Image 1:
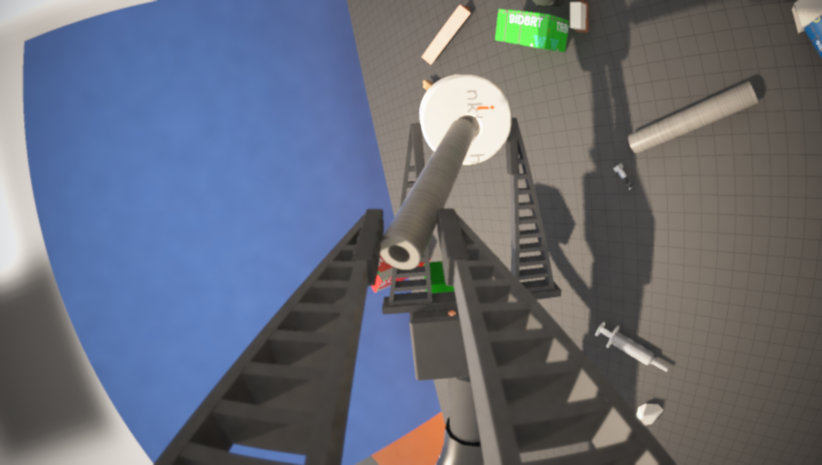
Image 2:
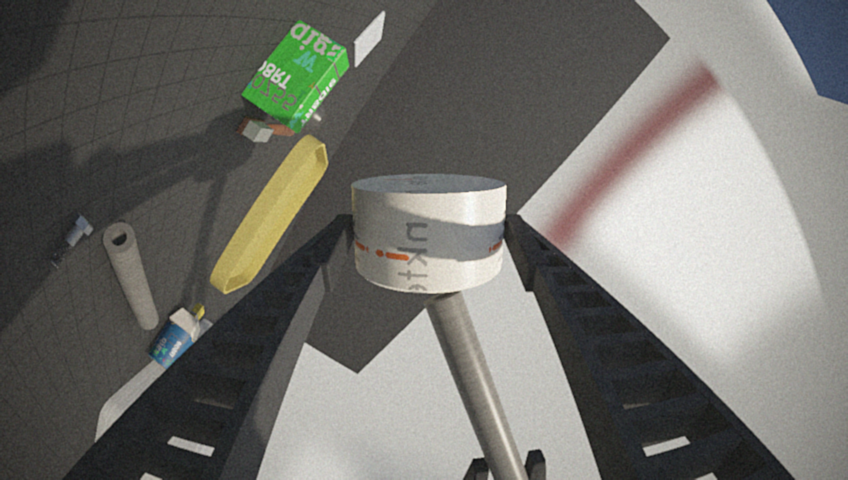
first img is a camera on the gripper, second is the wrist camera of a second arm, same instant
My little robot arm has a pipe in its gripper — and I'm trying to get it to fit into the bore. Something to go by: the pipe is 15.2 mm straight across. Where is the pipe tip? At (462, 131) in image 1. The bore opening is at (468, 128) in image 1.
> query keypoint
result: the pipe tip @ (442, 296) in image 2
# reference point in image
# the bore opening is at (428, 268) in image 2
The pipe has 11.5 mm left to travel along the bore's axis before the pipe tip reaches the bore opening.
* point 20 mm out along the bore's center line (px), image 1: (473, 133)
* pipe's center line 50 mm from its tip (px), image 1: (439, 174)
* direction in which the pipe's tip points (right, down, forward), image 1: [0.31, -0.61, 0.73]
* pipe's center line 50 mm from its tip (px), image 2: (482, 404)
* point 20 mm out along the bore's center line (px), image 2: (428, 316)
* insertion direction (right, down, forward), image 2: [0.00, -0.96, -0.27]
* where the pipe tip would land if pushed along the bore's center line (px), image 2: (442, 268)
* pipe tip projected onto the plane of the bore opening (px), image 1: (459, 128)
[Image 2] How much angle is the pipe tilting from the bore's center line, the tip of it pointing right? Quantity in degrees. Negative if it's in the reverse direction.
-20.4
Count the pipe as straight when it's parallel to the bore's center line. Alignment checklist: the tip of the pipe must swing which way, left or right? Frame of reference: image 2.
right
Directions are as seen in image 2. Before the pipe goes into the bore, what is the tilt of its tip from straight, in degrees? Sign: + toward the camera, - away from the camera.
-13.4°
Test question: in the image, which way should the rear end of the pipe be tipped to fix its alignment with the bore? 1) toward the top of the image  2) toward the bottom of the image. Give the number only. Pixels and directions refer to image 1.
1
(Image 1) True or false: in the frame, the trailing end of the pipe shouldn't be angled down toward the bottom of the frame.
True
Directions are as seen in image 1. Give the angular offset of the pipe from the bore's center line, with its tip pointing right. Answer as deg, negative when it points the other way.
18.9
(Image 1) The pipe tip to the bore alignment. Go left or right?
right
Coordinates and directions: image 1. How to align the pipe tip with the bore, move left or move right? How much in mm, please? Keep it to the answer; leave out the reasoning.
right, 5 mm
